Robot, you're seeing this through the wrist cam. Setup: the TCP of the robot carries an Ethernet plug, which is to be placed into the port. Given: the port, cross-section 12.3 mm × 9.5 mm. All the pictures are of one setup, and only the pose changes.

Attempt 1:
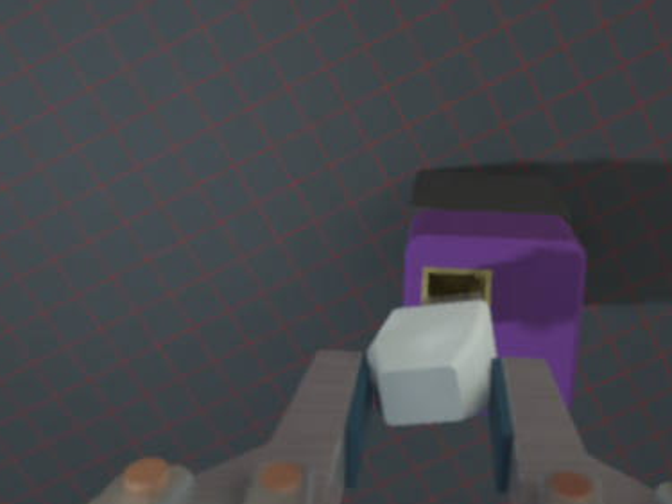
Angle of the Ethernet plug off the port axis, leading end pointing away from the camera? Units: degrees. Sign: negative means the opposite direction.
3

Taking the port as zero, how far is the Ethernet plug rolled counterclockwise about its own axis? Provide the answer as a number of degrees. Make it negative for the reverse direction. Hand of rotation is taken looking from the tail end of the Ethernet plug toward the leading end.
12

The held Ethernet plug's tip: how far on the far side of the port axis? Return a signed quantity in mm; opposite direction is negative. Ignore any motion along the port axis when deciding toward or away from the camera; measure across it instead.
1.5
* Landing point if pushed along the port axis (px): (455, 296)

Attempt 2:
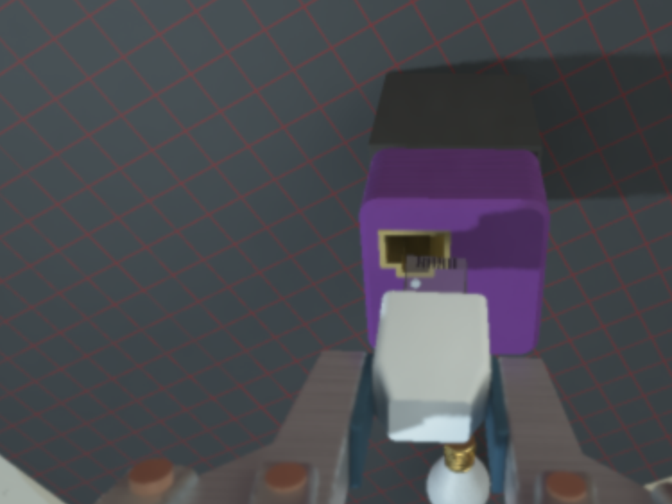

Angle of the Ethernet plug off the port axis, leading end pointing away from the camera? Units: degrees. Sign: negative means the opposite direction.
1

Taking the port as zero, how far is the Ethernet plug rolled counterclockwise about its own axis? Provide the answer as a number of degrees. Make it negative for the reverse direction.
-2
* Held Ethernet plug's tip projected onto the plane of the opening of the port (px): (437, 249)
